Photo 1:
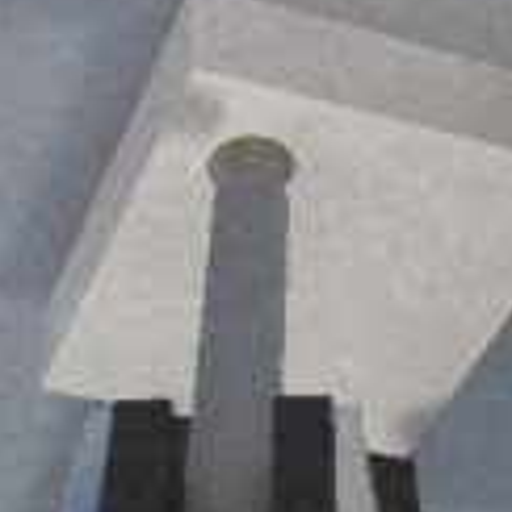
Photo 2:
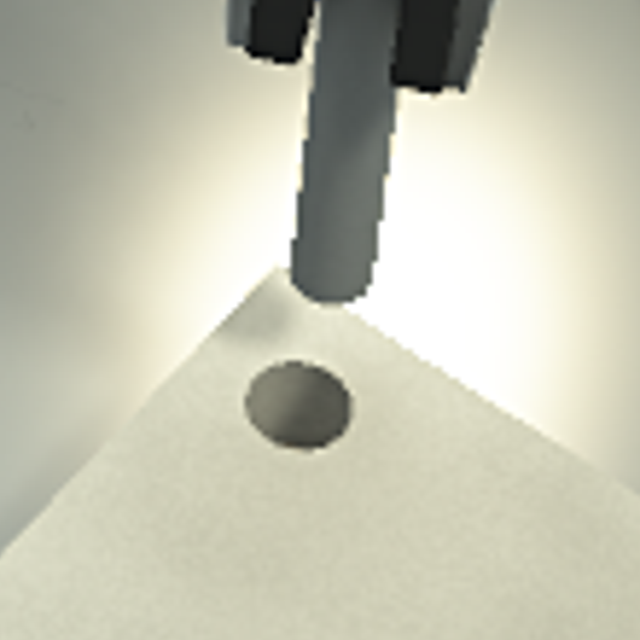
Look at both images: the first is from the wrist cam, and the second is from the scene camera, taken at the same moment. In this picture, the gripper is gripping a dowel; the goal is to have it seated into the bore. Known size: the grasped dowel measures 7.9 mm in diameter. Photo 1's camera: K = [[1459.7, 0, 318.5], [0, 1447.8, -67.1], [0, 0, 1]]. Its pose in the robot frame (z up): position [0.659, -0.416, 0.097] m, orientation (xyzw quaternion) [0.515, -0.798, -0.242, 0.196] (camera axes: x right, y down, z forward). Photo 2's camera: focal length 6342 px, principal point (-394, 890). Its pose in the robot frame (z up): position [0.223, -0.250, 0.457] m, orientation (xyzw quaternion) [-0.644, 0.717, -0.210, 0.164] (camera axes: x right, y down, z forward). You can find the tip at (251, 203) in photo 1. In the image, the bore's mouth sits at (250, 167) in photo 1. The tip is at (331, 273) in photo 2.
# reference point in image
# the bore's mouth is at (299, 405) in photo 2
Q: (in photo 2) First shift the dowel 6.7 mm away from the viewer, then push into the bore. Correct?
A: No. That move goes the wrong way. Tilt the dowel's back end 3.7° to the right and 4.8° toward the viewer, pivoting on its tip. Move the dowel 6.7 mm toward the viewer. Then slide it straight in.
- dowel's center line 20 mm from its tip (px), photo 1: (241, 351)
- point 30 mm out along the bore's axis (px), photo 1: (258, 391)
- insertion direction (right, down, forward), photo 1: [-0.06, -0.59, 0.81]
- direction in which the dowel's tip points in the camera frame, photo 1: [0.01, -0.52, 0.85]
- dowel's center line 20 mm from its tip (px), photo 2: (350, 122)
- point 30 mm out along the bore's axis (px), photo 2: (342, 209)
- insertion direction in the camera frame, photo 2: [-0.04, 0.51, 0.86]
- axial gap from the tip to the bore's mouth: 11.8 mm
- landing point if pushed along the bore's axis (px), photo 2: (314, 349)
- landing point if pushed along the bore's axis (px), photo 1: (248, 124)

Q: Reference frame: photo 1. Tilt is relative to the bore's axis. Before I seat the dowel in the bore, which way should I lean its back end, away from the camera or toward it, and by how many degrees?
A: Away from the camera, by 4.6 degrees.

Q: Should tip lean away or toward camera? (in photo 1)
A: toward
